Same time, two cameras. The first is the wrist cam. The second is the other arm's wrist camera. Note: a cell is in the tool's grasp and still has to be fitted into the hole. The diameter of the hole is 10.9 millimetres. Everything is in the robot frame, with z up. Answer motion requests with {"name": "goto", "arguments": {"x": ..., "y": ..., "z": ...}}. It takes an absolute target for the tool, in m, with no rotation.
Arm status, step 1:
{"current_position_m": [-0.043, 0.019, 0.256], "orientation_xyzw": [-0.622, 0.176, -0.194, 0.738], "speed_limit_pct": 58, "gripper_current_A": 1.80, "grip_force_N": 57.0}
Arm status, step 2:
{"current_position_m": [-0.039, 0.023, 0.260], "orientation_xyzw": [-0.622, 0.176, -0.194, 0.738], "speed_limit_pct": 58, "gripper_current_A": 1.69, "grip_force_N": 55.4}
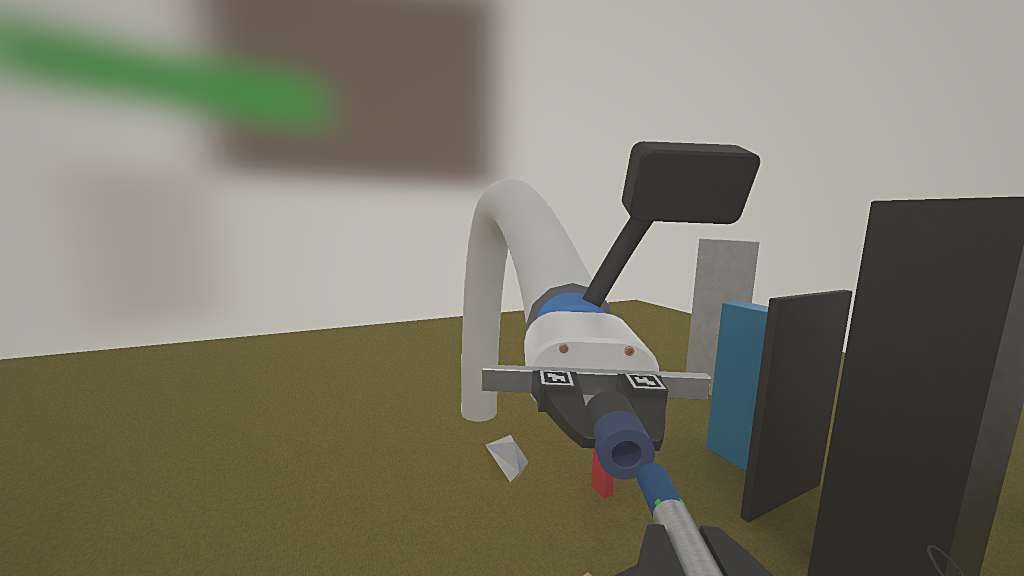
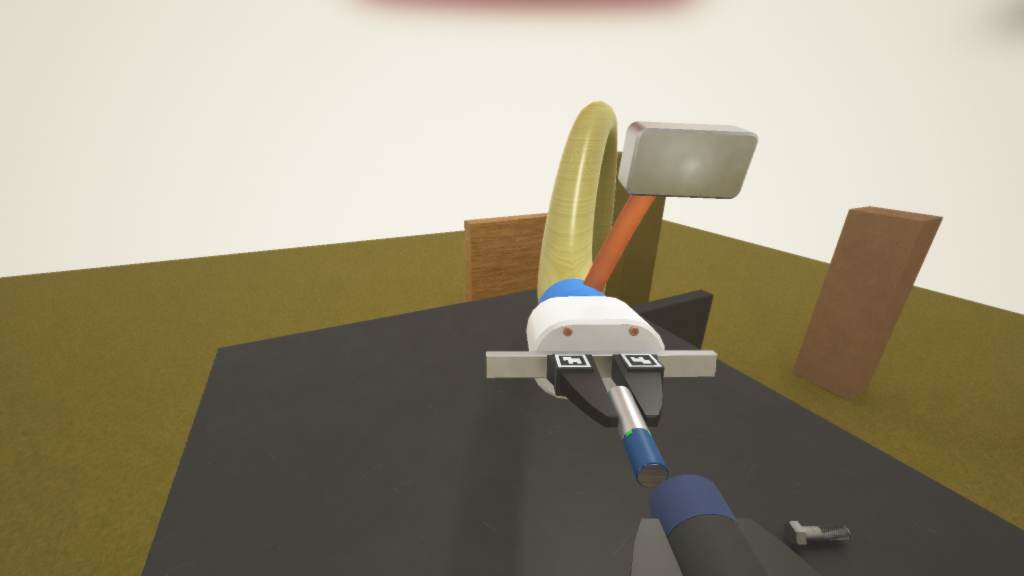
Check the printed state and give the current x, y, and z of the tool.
[-0.039, 0.023, 0.260]
